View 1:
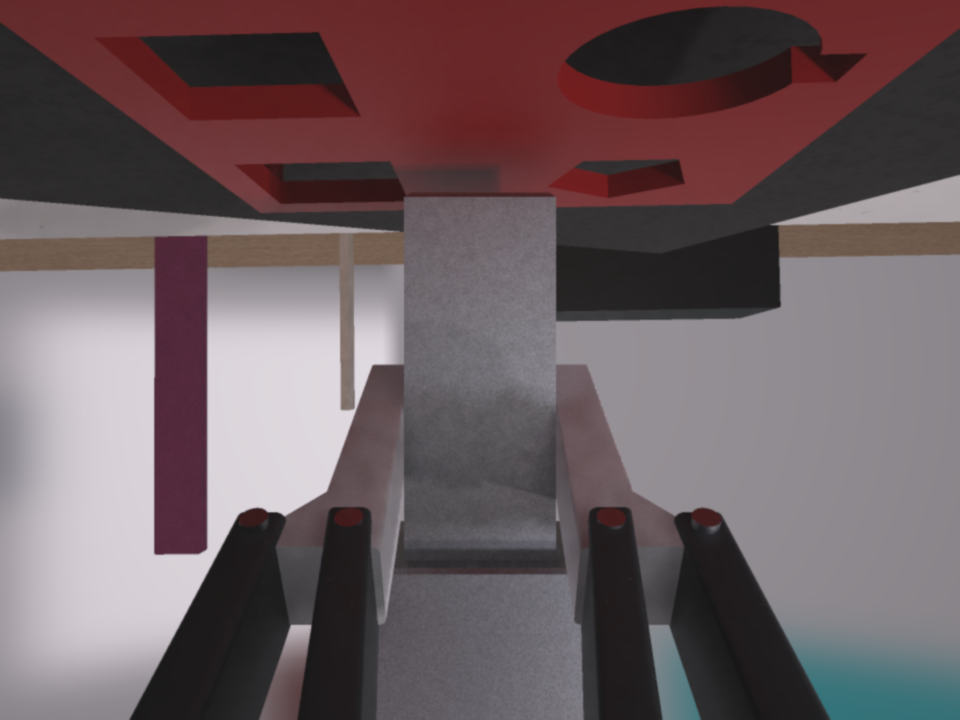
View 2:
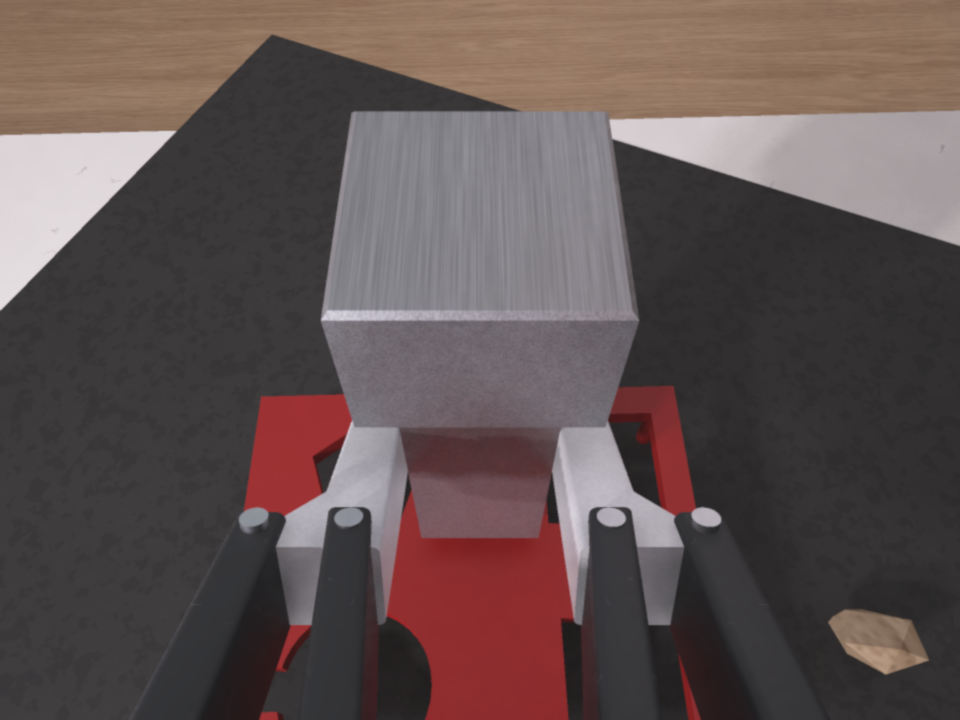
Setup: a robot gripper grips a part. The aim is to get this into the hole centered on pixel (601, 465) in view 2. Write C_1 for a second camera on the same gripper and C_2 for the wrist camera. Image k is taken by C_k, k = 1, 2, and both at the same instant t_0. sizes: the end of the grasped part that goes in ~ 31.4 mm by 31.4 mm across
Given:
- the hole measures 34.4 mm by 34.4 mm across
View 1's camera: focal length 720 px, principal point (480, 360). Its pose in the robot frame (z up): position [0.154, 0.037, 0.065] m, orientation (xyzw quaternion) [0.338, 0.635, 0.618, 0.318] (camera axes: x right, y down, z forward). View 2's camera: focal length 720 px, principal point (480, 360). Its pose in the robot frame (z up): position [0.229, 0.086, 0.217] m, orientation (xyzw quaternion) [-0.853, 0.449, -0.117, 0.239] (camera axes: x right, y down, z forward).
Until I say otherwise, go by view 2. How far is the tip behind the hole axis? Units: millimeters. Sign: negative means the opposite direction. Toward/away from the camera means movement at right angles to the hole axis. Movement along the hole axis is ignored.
-15.9
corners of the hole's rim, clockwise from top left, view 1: (233, 164), (390, 161), (409, 201), (280, 203)
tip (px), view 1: (479, 207)
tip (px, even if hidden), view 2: (480, 485)
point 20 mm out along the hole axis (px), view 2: (611, 437)
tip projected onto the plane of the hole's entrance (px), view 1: (479, 171)
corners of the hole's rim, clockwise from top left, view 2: (540, 415), (651, 412), (668, 520), (548, 523)
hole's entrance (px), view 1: (329, 184)
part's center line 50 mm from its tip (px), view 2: (480, 396)

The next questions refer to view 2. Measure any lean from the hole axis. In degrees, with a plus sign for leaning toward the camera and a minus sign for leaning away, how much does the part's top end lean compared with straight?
-2°

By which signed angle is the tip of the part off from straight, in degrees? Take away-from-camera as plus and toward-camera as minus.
-2°
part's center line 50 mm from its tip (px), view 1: (479, 425)

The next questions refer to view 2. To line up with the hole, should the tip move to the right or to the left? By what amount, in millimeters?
right, 33.8 mm

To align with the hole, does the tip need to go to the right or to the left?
right
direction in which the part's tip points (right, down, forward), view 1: [0.00, -1.00, 0.00]
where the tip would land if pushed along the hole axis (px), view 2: (480, 495)
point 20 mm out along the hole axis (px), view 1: (330, 266)
